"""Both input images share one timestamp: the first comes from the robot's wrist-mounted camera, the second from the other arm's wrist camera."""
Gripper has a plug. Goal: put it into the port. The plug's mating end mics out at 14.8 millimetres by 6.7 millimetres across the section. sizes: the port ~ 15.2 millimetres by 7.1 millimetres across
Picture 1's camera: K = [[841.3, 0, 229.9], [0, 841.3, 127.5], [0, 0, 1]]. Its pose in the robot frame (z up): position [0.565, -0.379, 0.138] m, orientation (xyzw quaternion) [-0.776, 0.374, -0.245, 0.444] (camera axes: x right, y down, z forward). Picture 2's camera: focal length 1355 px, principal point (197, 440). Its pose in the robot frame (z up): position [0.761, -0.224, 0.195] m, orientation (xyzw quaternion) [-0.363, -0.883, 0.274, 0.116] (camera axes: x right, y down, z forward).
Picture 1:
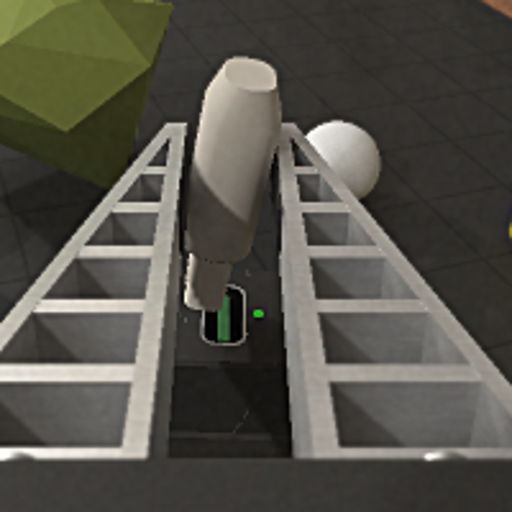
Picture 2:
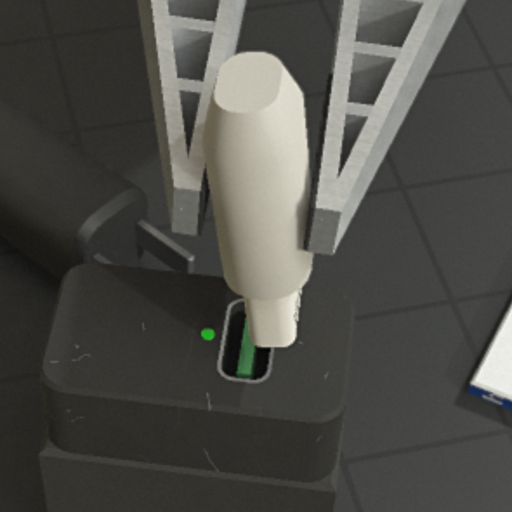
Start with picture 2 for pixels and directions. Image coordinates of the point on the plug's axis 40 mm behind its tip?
(250, 97)
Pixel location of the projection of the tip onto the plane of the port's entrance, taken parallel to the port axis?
(274, 340)
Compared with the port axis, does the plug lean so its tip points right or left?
right
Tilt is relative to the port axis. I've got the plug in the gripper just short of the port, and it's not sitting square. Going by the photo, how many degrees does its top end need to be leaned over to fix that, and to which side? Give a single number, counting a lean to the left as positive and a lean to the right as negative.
-8°
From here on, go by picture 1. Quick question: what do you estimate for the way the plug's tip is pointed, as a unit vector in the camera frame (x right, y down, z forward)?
[-0.19, 0.86, 0.48]
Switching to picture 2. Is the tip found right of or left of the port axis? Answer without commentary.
right
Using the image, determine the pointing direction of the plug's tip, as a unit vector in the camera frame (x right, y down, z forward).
[0.13, 0.59, 0.80]
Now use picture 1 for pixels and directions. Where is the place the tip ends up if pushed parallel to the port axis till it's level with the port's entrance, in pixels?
(202, 314)
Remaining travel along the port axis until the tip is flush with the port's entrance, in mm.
7 mm
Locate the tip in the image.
(204, 283)
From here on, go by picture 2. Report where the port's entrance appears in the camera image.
(248, 340)
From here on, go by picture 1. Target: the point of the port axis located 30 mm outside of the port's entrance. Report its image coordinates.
(231, 176)
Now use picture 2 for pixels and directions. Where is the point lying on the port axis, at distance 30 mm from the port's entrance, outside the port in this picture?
(256, 199)
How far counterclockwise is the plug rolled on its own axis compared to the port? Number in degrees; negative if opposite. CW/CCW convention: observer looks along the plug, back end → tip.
0
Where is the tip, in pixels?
(276, 309)
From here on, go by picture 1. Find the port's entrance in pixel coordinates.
(223, 313)
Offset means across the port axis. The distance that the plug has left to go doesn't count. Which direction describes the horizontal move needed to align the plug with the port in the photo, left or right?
Right
